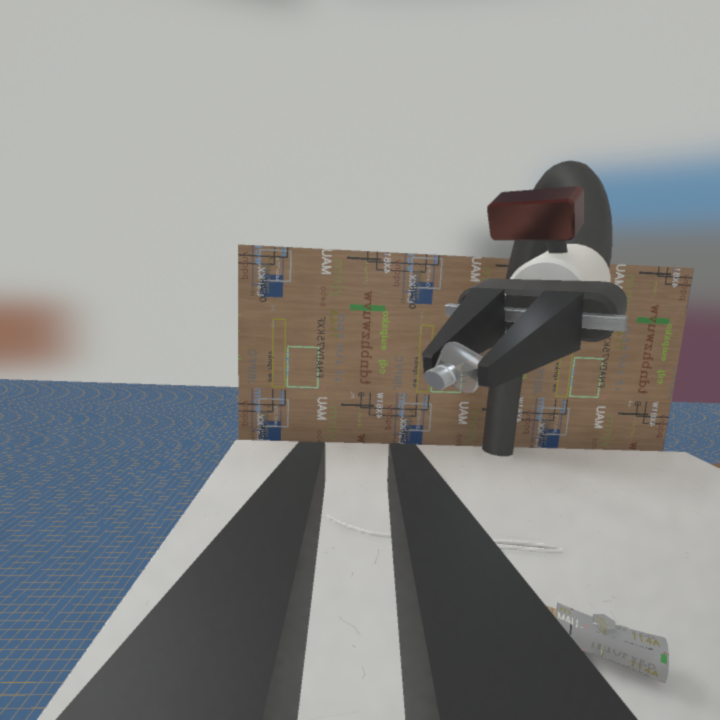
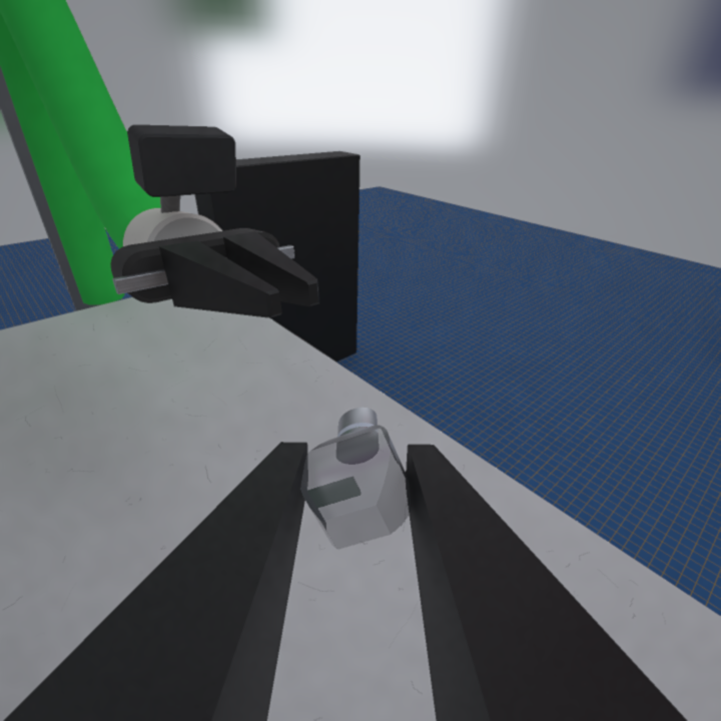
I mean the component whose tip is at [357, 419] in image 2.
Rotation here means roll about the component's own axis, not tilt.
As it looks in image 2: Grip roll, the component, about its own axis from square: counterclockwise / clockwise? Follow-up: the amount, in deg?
counterclockwise, 23°

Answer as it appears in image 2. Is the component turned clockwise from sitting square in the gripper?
no

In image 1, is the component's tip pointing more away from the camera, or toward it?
toward
